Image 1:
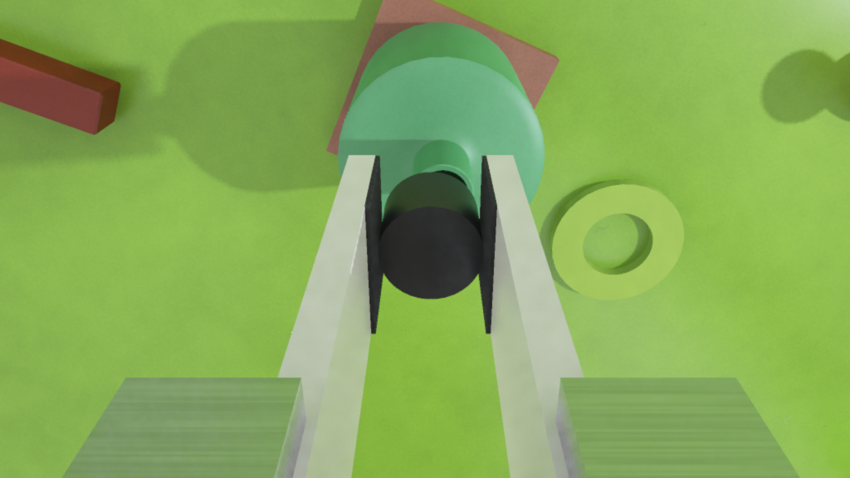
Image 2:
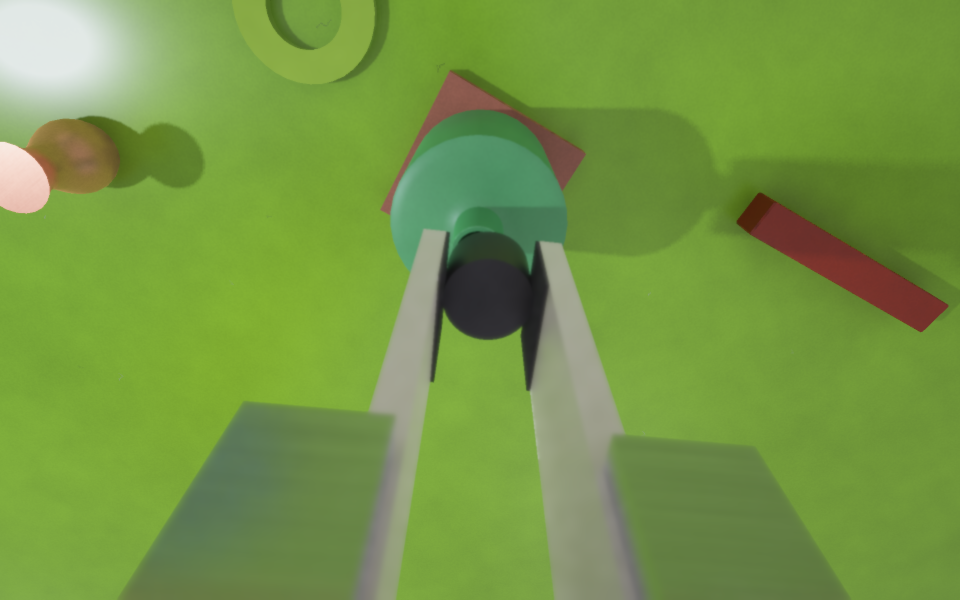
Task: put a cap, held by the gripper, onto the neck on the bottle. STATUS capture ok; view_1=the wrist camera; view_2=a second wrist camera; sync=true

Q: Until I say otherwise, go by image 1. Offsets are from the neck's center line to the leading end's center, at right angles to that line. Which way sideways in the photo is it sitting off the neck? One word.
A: left
